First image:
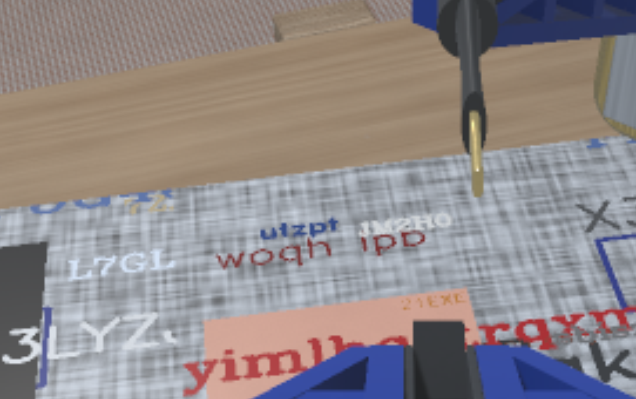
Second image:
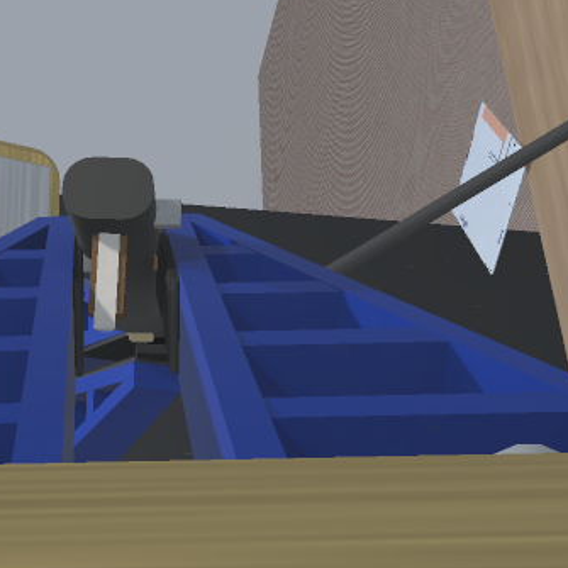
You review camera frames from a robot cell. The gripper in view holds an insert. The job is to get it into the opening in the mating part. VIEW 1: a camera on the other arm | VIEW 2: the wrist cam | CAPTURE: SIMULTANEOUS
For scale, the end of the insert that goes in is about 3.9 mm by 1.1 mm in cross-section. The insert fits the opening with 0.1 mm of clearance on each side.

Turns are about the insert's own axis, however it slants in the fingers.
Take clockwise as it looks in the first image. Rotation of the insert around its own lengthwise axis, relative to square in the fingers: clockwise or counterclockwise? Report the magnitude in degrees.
counterclockwise, 5°
